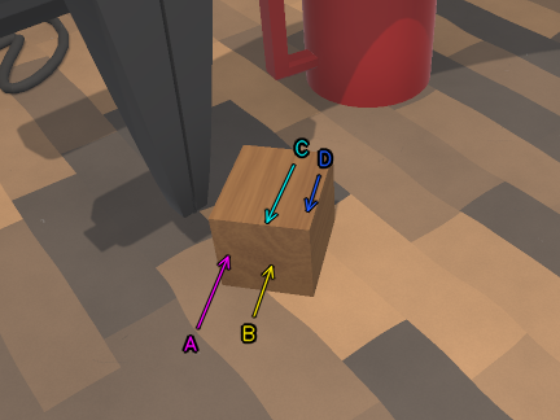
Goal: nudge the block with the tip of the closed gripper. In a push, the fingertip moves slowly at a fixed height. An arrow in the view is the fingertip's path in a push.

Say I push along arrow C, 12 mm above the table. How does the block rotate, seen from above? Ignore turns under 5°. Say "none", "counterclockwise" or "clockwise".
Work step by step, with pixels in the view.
The push goes from (293, 165) to (267, 221).
In the view, it goes mostly down.
The center of mass is at (277, 219). Projected to the push's height, it's at (279, 232).
The push's line passes left of the center of mass.
Pushing down, left of the center of mass, turns it counterclockwise.
Answer: counterclockwise
